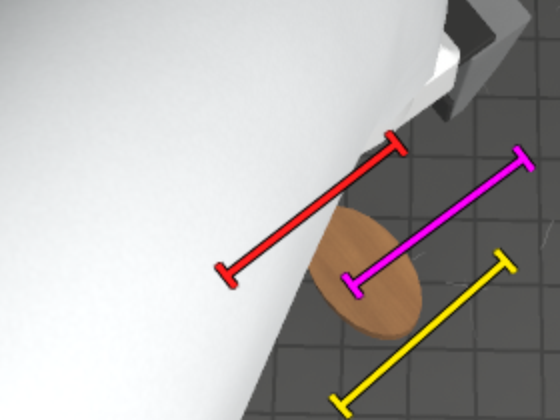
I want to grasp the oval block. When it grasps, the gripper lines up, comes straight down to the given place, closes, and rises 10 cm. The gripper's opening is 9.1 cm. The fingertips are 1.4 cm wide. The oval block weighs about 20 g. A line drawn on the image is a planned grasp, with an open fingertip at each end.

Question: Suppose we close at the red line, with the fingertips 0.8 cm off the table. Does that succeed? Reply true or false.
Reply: false
